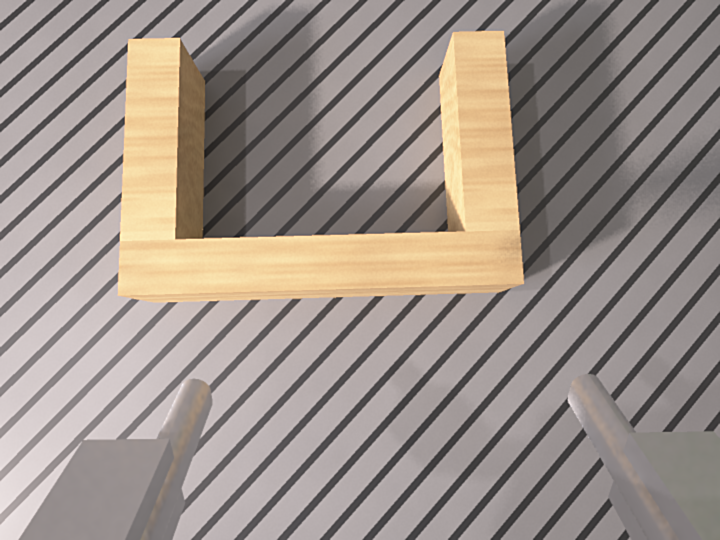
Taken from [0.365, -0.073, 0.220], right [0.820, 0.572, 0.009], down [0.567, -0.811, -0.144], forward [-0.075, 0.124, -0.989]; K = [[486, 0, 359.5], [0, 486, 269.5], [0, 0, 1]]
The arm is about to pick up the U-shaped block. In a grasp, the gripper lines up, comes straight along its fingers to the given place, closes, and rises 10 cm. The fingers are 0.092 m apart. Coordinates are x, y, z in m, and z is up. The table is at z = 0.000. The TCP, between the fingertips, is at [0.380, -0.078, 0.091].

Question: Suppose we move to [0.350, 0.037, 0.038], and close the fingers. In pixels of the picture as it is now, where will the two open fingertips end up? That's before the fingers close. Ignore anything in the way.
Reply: [367, 91] and [596, 90]

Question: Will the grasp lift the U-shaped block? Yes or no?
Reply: No
